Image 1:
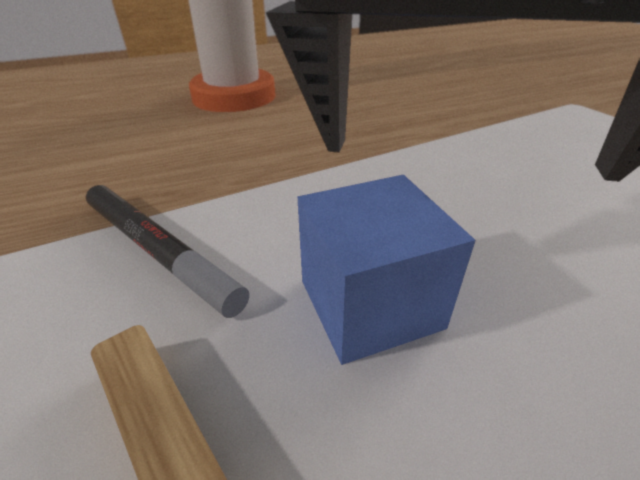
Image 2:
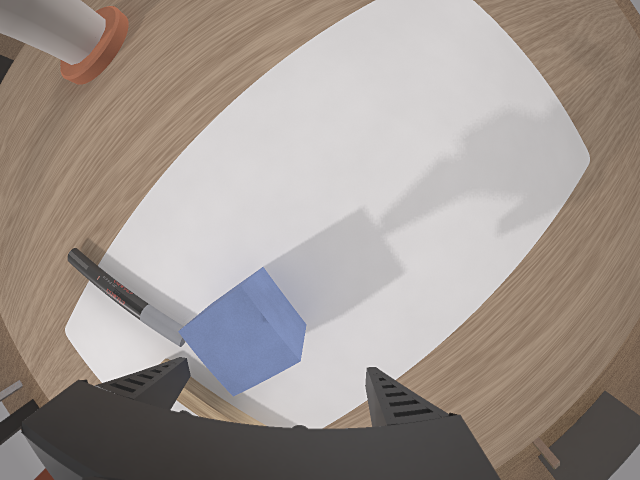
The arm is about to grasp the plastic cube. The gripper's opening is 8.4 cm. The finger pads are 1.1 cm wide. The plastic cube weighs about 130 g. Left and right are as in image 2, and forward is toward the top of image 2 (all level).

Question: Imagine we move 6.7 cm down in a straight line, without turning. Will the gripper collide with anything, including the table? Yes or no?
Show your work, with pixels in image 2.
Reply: Path of the gripper's tip: (272, 376) to (289, 321)
Height above the table: 8.0 cm to 1.3 cm
After 2.8 cm, a finger hits the plastic cube at (204, 350).
Answer: Yes
